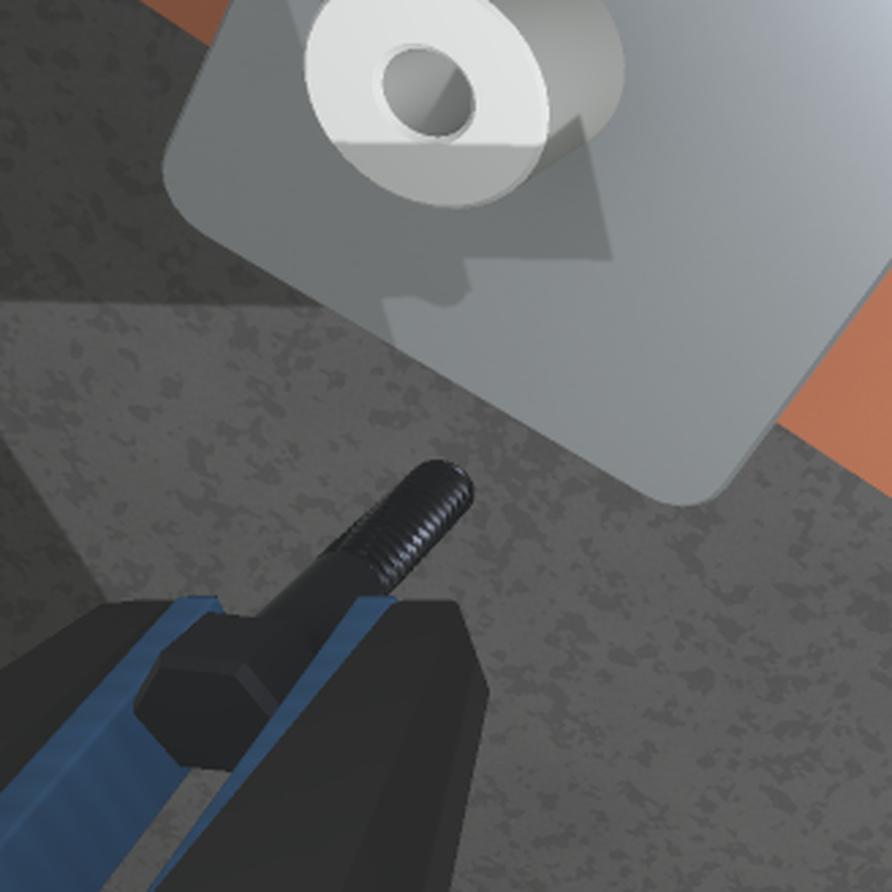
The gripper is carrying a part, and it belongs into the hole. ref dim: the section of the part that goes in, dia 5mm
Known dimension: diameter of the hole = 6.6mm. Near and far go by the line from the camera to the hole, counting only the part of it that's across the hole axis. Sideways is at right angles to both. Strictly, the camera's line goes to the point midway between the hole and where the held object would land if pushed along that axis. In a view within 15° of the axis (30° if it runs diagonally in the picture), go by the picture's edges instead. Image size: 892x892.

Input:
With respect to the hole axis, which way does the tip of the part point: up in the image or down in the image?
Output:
down

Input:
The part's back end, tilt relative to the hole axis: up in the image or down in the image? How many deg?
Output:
up, 2 degrees

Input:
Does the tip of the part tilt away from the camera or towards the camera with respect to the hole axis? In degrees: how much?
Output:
away, 1 degree

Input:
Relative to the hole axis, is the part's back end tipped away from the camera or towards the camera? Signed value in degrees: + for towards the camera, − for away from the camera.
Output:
+1

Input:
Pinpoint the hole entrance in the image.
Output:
(423,94)

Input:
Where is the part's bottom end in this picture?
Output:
(443,487)

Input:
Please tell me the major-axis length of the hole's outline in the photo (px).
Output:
99 px

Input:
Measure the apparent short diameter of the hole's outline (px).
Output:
78 px

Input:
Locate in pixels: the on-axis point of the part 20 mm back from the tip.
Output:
(256,672)

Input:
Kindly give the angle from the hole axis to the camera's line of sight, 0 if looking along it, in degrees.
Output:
33 degrees

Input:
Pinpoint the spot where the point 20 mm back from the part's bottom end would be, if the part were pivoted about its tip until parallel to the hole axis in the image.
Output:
(258,682)

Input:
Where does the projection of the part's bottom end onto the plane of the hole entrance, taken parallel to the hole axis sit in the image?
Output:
(506,420)
